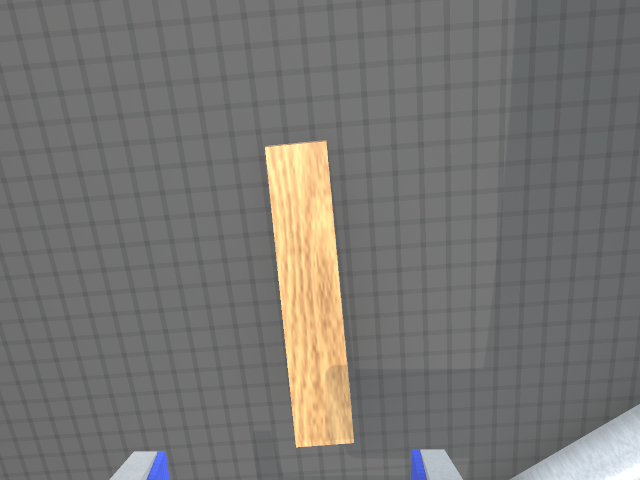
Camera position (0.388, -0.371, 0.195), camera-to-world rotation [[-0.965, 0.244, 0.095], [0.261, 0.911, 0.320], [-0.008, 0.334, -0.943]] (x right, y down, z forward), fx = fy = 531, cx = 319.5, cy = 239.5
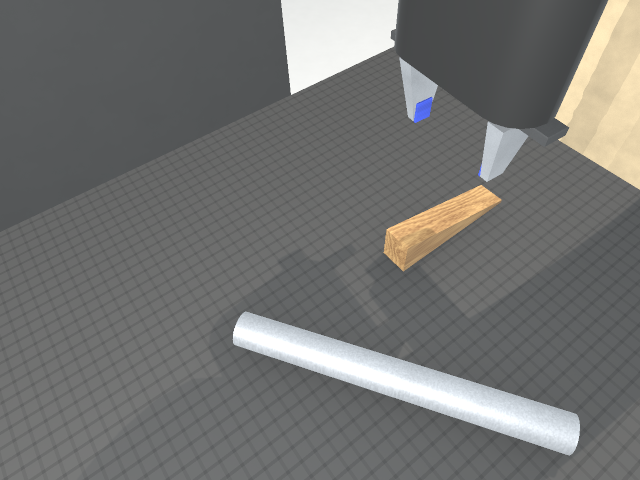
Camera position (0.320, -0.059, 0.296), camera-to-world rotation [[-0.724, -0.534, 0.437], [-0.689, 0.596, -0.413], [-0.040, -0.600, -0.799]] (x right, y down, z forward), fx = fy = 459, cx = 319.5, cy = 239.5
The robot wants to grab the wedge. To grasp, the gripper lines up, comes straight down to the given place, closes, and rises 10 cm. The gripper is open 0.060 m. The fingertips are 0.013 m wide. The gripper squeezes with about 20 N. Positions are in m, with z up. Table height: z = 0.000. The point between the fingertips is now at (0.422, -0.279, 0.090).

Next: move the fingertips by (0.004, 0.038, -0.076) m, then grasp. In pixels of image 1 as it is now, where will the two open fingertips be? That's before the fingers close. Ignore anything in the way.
(243, 405) and (390, 404)

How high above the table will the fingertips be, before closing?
0.014 m

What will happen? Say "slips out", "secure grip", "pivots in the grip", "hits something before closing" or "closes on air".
secure grip

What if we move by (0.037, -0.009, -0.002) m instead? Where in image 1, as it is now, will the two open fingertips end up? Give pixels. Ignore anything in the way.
(22, 467) and (258, 465)

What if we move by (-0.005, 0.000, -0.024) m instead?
(208, 405) and (415, 403)
